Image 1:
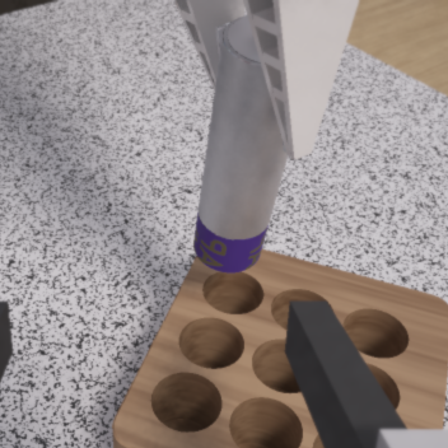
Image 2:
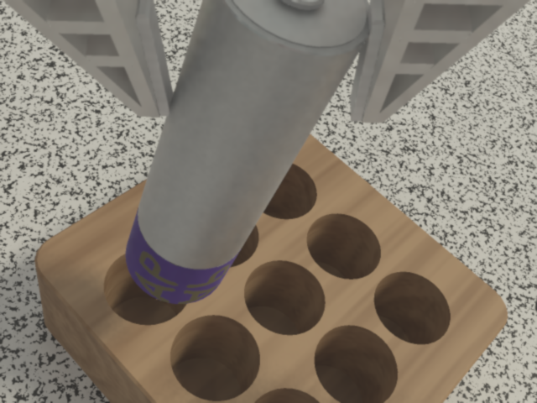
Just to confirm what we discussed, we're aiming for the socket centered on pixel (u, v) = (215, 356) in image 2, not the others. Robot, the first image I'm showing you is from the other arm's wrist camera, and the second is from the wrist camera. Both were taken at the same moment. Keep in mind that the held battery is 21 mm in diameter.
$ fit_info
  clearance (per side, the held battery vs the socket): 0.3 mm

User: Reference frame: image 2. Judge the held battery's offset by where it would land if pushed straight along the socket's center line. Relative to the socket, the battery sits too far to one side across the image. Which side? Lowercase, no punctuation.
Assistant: left

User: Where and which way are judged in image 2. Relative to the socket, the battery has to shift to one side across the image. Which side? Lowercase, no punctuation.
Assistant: right

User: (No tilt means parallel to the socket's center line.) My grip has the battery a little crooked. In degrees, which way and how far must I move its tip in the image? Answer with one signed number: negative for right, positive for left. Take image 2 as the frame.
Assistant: -7°

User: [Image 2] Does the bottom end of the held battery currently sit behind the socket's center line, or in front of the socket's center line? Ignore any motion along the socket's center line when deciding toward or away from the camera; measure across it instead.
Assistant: behind

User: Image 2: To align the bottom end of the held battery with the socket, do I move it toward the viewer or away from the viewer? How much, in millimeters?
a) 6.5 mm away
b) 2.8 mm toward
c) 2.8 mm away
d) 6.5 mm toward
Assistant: d
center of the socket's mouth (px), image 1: [211, 342]
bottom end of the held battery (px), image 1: [227, 246]
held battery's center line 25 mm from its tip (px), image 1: [239, 188]
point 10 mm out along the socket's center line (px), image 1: [214, 322]
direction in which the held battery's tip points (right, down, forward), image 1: [-0.03, 0.57, 0.82]
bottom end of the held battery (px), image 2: [176, 258]
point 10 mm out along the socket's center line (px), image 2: [221, 339]
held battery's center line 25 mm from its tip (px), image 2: [206, 191]
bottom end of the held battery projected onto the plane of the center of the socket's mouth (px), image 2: [165, 318]
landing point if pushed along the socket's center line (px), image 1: [218, 308]

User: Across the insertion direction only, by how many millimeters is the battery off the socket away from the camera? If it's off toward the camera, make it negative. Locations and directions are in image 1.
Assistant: +15.3 mm

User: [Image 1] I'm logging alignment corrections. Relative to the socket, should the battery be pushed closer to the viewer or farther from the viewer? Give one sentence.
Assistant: It should be pushed closer to the viewer.
